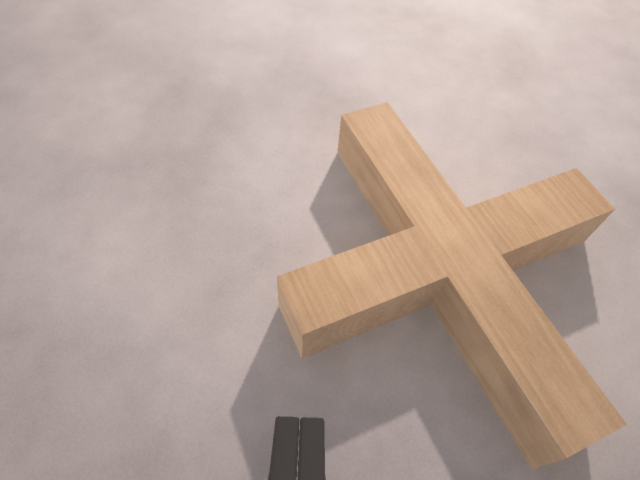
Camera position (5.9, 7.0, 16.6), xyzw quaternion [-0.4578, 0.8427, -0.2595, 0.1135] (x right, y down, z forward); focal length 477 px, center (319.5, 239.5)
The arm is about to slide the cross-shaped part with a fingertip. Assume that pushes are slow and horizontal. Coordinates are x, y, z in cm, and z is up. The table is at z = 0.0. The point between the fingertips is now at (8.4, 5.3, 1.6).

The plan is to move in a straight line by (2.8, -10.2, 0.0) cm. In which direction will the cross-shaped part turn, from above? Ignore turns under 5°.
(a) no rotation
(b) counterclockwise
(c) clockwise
a

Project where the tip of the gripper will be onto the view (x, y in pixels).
(478, 215)
